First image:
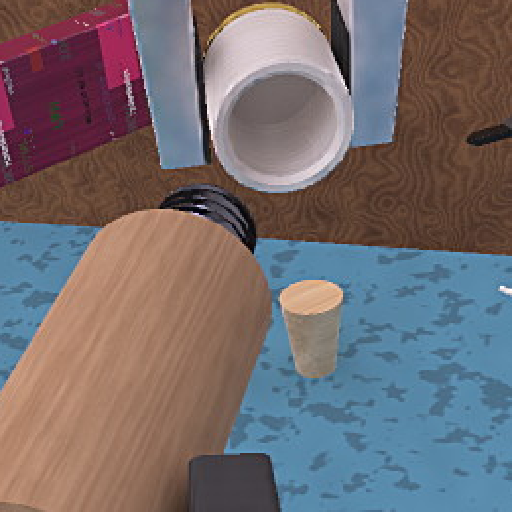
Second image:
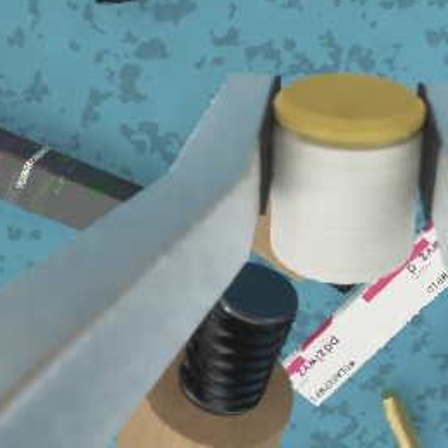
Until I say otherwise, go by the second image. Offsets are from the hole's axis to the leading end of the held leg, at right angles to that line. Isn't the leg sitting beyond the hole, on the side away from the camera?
Yes
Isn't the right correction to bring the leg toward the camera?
Yes
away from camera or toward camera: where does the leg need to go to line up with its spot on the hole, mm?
toward camera, 7.8 mm
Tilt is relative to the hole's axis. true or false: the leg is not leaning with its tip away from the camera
false
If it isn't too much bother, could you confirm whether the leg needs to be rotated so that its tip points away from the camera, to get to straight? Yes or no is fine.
No
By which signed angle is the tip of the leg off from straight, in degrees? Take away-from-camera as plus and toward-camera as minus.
+2°
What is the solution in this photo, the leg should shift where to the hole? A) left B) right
B
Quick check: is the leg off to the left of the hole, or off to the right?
It's off to the left.
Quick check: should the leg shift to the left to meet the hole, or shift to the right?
It should shift to the right.
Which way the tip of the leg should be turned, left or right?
It should be turned to the left.
